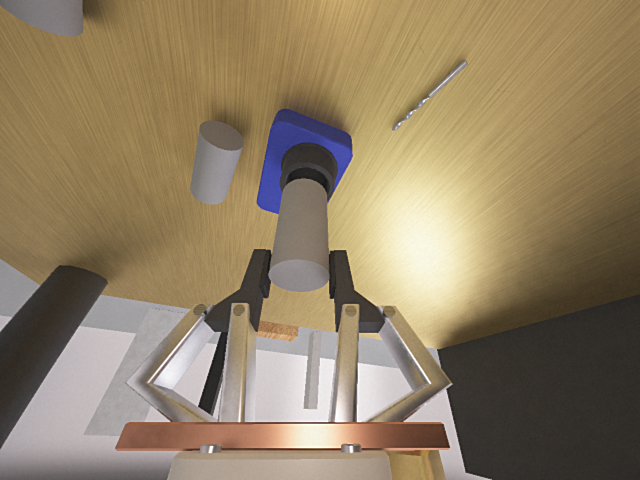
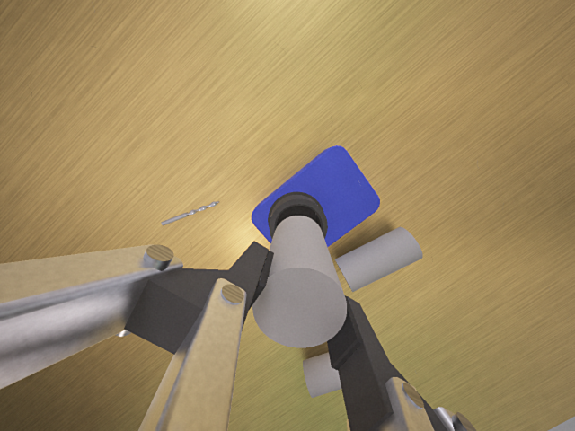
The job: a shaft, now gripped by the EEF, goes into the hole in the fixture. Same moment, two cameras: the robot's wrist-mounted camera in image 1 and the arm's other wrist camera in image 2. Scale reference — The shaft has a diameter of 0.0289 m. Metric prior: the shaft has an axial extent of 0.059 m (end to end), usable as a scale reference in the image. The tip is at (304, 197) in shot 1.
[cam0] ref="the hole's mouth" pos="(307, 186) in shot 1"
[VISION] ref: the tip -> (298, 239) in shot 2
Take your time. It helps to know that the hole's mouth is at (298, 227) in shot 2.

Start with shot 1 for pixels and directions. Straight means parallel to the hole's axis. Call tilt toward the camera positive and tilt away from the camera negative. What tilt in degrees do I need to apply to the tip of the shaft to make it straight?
+4°

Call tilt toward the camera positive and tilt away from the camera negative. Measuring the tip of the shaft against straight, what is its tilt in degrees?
-4°

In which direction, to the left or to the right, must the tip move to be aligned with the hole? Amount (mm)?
right, 0.5 mm

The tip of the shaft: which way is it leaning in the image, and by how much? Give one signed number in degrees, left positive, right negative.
3°

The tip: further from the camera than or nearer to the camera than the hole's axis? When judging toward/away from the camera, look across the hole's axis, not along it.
nearer

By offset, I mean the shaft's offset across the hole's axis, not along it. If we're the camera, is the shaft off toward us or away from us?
toward us

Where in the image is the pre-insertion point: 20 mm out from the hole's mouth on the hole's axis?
(304, 206)

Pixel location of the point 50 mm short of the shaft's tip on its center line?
(300, 261)

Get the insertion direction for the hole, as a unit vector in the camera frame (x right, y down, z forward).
[0.06, -0.79, 0.61]

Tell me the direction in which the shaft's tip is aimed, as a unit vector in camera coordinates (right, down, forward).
[0.00, -0.76, 0.65]

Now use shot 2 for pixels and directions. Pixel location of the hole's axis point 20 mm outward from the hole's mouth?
(301, 238)

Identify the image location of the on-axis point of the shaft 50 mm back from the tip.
(298, 291)

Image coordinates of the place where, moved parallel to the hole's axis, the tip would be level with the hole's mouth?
(296, 231)

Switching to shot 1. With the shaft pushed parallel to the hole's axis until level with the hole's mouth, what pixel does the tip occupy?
(306, 183)
